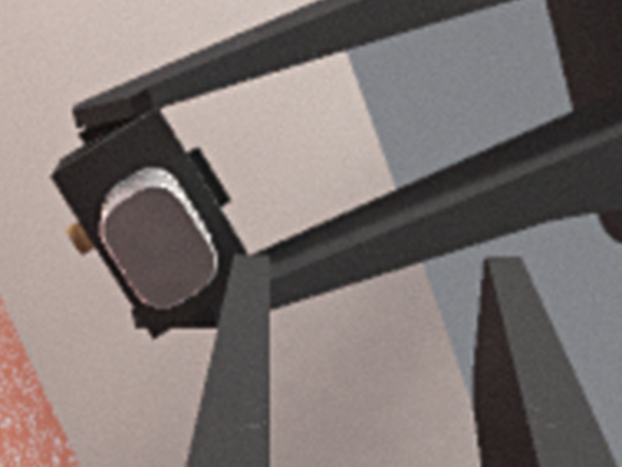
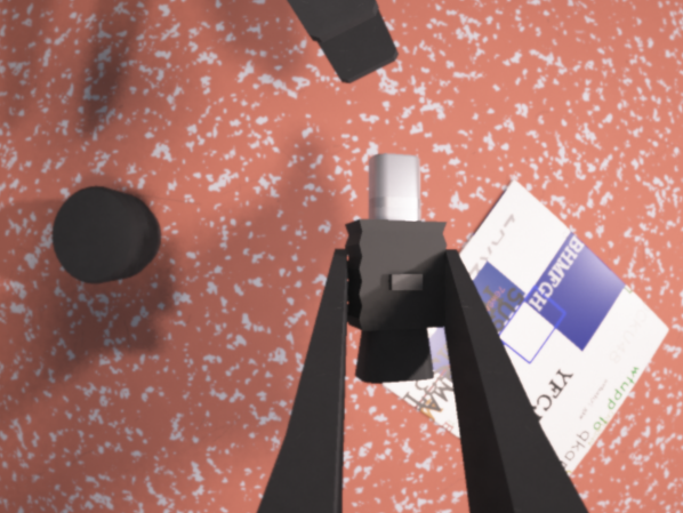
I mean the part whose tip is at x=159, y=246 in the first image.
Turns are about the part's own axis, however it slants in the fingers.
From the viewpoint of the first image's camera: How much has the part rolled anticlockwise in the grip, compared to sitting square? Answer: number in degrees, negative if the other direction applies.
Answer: 16
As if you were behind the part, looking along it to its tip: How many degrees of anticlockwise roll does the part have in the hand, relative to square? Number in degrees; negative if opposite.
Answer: -16
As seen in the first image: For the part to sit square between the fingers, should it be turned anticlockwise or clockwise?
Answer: Clockwise
